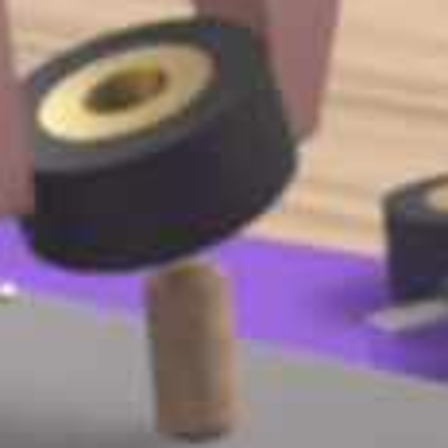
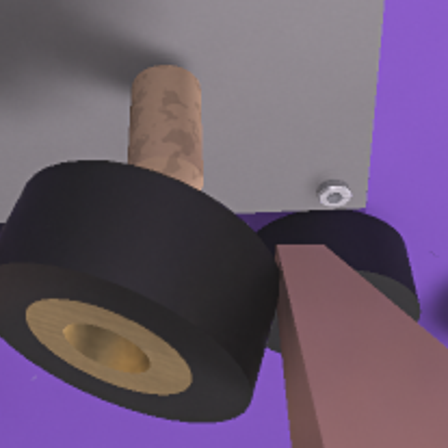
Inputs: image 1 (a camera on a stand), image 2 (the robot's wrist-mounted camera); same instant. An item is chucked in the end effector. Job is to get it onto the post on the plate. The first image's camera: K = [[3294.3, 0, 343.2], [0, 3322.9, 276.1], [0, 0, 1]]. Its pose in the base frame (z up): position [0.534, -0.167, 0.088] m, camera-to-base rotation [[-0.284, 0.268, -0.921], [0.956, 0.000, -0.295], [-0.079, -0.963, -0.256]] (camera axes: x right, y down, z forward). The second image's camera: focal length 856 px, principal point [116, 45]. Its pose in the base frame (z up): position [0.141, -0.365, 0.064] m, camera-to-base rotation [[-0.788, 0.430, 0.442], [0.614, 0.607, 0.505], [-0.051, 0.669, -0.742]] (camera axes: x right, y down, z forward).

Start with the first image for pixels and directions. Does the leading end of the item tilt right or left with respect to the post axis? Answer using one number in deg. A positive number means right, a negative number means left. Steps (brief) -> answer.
Leading end at [162, 198]
10 mm back along its center line: [136, 122]
If it were straight, that would be at [154, 111]
The difference has a component of 19.0 px left
At about 8.93 px/mm, that's 19.0 / 8.93 = 2.1 mm
Its back end leans asin(2.1 / 10) = 12° that way, so its leading end points right
Answer: 12

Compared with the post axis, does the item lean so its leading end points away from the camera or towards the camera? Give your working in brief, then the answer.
If it were straight, the item would be seen about 77° from end-on
It's seen about 63° from end-on
Its back end leans 77 - 63 = 14° towards the camera, so its leading end points away from the camera
Answer: away

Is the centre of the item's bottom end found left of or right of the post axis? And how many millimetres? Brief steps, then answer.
Leading end at [162, 198], post at [183, 261]
Gap along the axis ≈ 7.7 mm
Pushed straight on, it lands at [168, 264]
Its miss has a component of 15.1 px left
Scale that way ≈ 8.79 px/mm
Offset = 15.1 / 8.79 = 1.7 mm
Answer: 1.7 mm left
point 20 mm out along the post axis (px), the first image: [167, 88]
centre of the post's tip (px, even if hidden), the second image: [164, 193]
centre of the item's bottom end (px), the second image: [148, 242]
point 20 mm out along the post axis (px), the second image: [162, 337]
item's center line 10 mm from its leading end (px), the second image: [119, 316]
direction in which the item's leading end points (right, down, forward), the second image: [0.36, -0.69, 0.63]
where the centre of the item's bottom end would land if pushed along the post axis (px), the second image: [150, 191]

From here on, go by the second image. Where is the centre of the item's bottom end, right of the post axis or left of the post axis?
left

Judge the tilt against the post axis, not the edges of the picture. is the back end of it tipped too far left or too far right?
left

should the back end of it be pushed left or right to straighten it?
right
